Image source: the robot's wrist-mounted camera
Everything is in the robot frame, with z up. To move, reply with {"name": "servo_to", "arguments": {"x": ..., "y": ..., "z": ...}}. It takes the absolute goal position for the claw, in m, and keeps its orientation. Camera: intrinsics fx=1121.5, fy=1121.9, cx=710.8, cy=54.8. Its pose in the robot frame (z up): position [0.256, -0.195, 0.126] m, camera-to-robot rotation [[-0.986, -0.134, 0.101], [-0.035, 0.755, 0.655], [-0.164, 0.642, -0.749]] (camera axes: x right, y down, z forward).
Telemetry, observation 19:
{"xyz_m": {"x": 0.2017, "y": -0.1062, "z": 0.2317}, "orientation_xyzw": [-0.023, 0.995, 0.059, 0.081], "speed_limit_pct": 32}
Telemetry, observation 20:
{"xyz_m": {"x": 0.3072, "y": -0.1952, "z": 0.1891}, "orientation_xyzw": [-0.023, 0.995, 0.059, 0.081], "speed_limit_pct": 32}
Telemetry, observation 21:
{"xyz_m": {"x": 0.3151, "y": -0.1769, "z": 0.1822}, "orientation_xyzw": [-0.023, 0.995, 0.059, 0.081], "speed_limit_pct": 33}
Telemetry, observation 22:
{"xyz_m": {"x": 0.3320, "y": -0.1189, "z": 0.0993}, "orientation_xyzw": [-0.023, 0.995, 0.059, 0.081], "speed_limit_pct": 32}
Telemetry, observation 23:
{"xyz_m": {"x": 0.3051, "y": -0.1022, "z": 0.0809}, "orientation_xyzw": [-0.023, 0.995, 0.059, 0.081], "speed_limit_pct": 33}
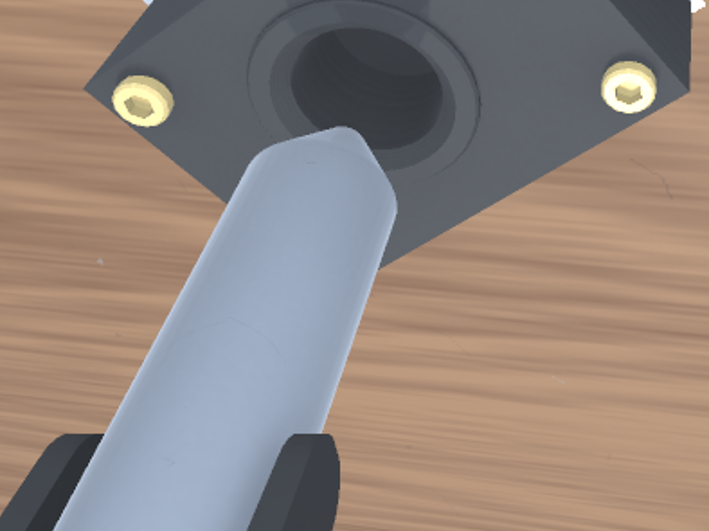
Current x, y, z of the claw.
{"x": 0.3051, "y": -0.1022, "z": 0.0809}

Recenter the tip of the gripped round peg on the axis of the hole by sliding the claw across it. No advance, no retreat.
{"name": "servo_to", "arguments": {"x": 0.3051, "y": -0.1022, "z": 0.0809}}

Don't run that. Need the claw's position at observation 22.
{"x": 0.3320, "y": -0.1189, "z": 0.0993}

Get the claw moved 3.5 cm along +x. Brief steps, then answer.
Now at {"x": 0.3051, "y": -0.1022, "z": 0.0809}
Move by {"x": 0.0350, "y": 0.0000, "z": 0.0000}
x: 0.3051 + 0.0350 = 0.3401
y: -0.1022 + 0.0000 = -0.1022
z: 0.0809 + 0.0000 = 0.0809
Answer: {"name": "servo_to", "arguments": {"x": 0.3401, "y": -0.1022, "z": 0.0809}}
